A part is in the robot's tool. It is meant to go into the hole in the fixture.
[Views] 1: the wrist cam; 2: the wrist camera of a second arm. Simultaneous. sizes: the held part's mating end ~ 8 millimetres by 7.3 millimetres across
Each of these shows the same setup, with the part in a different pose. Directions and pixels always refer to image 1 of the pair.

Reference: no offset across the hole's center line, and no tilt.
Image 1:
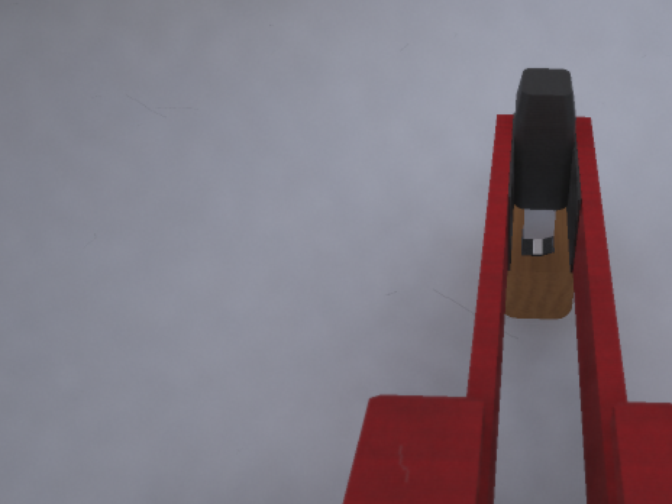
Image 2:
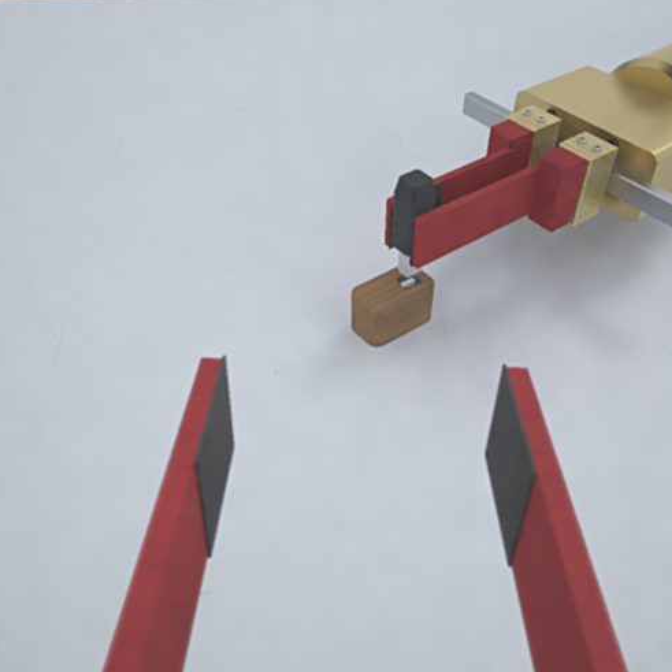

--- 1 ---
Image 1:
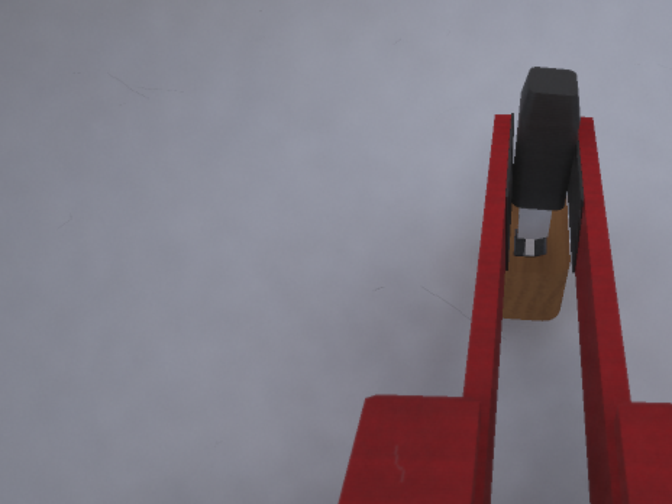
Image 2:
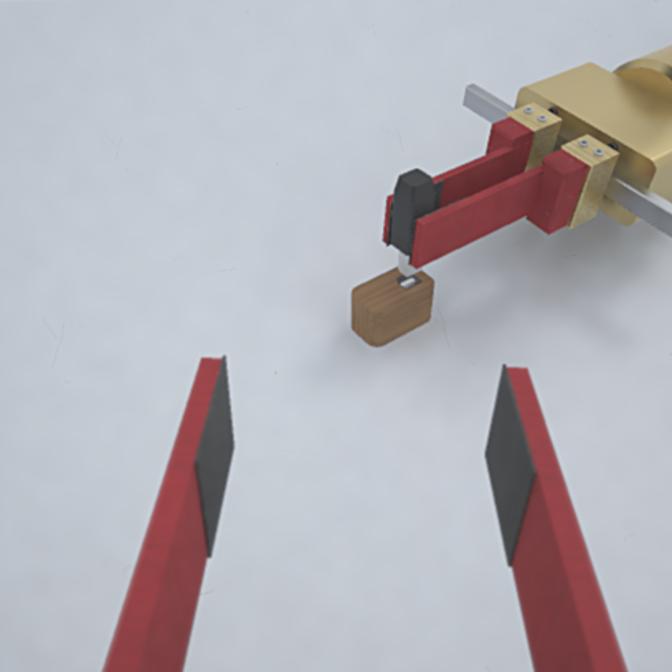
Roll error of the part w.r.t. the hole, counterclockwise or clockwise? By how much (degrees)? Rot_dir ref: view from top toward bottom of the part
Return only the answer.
0°
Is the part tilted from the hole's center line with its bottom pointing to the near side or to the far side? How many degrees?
0°
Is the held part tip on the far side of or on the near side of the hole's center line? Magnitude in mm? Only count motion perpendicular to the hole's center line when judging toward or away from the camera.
0.0 mm

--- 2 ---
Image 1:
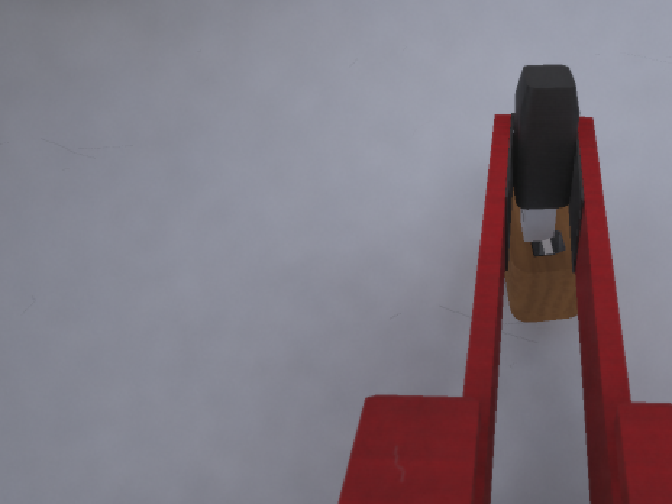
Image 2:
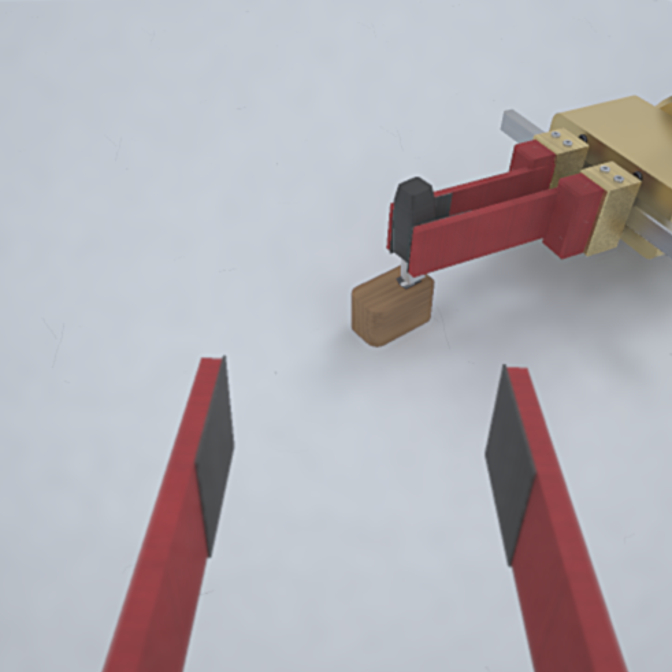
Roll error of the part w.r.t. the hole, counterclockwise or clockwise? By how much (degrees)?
2° clockwise
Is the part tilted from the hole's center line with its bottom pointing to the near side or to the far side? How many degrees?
2° to the near side

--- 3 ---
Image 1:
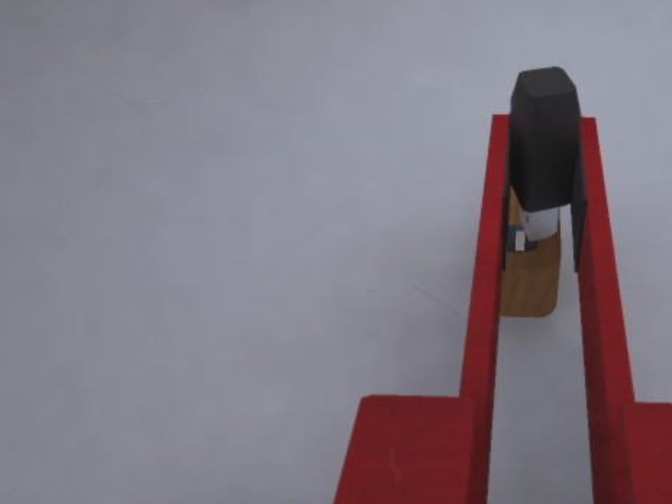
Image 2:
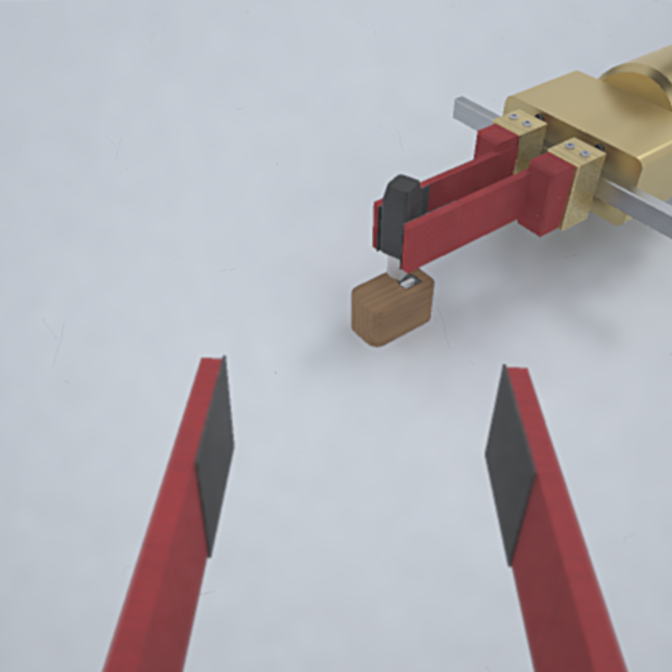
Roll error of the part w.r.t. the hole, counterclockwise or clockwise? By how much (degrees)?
19° counterclockwise
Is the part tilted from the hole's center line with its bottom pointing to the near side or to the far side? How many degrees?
0°
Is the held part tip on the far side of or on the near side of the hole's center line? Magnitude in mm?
2.0 mm to the far side
